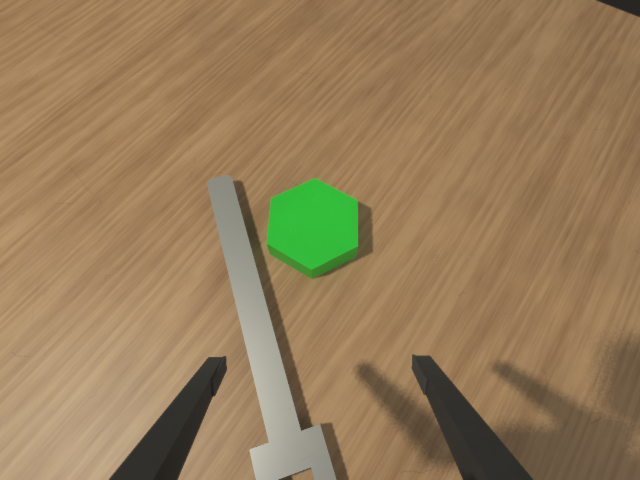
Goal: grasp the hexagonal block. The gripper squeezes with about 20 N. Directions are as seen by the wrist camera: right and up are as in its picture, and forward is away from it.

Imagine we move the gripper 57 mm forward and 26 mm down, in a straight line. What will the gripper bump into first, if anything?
Nothing

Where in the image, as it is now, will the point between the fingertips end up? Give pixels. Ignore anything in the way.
(319, 378)

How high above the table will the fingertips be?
36 mm

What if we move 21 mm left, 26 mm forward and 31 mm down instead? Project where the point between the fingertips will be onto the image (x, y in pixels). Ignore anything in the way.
(273, 412)

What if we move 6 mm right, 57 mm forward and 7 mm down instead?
(331, 342)

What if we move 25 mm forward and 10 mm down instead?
(318, 367)

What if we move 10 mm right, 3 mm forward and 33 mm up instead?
(343, 274)
